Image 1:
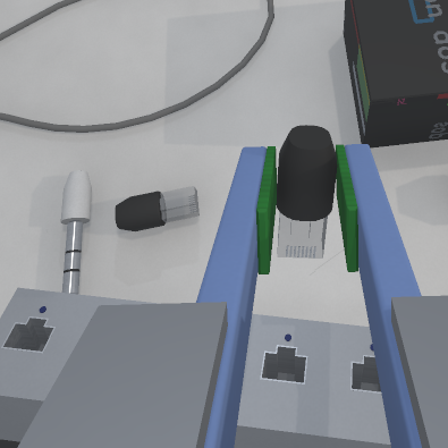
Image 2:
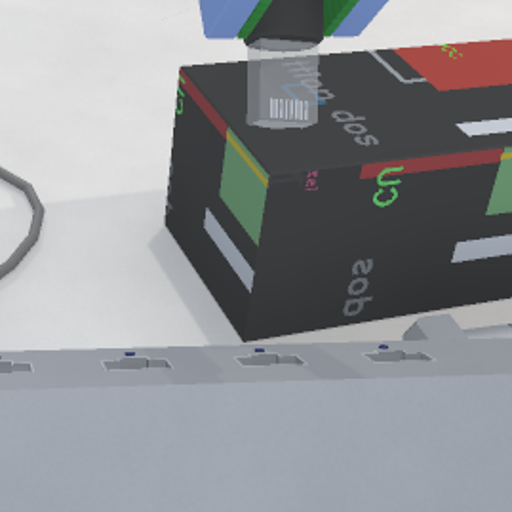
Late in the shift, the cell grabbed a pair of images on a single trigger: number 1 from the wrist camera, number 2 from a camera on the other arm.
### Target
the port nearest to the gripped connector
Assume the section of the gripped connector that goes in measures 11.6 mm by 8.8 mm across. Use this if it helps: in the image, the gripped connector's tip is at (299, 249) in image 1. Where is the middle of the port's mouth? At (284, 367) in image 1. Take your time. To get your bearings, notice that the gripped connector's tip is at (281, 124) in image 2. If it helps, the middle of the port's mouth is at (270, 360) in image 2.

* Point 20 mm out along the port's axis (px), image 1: (284, 329)
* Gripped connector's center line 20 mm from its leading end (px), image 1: (305, 185)
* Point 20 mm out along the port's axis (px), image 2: (273, 256)
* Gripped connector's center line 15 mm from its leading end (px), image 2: (283, 43)
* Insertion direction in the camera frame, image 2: [-0.01, 0.97, 0.23]
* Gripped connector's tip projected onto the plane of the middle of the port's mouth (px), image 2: (274, 351)
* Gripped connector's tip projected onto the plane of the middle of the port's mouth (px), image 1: (297, 341)

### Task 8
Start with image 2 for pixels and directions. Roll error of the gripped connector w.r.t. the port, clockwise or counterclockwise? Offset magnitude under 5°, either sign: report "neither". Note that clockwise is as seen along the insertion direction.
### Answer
Counterclockwise

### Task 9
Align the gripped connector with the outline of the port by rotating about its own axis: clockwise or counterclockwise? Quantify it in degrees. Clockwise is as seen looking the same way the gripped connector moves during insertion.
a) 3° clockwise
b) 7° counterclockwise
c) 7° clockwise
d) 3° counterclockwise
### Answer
c

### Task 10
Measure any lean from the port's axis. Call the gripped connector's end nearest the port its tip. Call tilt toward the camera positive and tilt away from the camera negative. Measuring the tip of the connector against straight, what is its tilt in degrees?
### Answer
+11°

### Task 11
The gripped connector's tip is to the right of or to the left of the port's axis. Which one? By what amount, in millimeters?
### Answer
1 mm right

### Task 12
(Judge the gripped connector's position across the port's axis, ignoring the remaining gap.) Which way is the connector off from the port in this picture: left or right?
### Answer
right

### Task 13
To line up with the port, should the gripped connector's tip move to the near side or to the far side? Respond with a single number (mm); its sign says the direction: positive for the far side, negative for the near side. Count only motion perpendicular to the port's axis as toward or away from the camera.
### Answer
-8

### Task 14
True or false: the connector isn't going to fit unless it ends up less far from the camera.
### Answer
True
